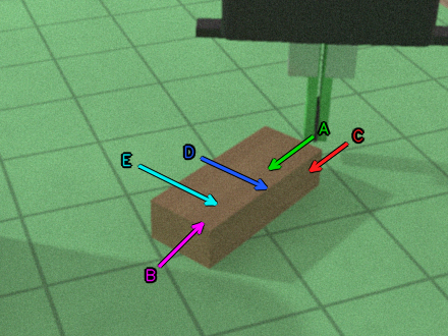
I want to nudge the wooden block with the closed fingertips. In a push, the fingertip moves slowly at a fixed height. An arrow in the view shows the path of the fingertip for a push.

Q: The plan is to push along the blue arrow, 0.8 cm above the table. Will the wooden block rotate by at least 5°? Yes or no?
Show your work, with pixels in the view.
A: The push goes from [201, 158] to [265, 187].
In the view, it goes mostly right.
The center of mass is at [239, 192]. Projected to the push's height, it's at [239, 197].
The push's line passes above the center of mass.
Pushing right, above the center of mass, turns it clockwise.
Answer: Yes
